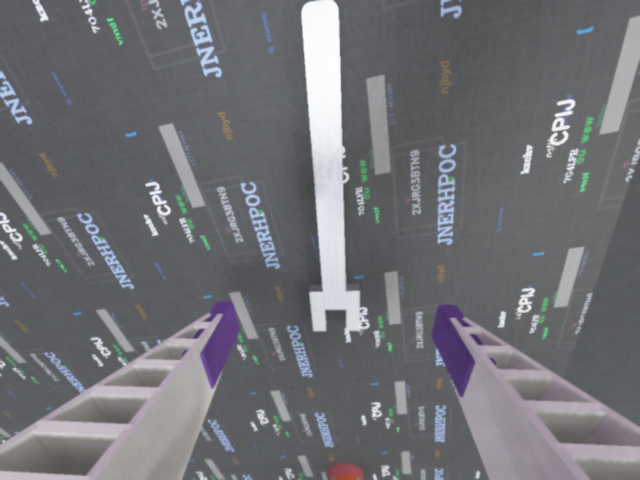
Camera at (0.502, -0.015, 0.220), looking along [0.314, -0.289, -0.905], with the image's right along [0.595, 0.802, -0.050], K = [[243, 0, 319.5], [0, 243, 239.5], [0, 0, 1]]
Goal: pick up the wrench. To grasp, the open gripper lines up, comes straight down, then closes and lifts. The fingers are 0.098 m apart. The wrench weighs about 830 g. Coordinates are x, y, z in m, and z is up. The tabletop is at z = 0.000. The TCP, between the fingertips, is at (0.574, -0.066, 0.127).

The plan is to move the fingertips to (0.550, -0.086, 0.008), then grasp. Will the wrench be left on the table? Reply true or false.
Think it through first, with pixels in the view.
Open fingertips: (249, 221) and (353, 221)
Their height above the table: 0.008 m
Way in: clear.
The fingers overlap it by 0.006 m from their tips.
Width at the pads: 0.023 m
Once gripped, the pads press on it head-on.
Weight: about 830 g
Center of mass: (330, 222), 0.002 m horizontally from the middle of where it's gripped
The pads can hold that.
Answer: false

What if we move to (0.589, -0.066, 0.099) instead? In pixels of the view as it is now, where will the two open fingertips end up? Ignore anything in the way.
(269, 301) and (428, 303)

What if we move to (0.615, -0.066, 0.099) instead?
(296, 327) and (446, 330)

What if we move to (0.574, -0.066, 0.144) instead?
(223, 343) and (448, 349)
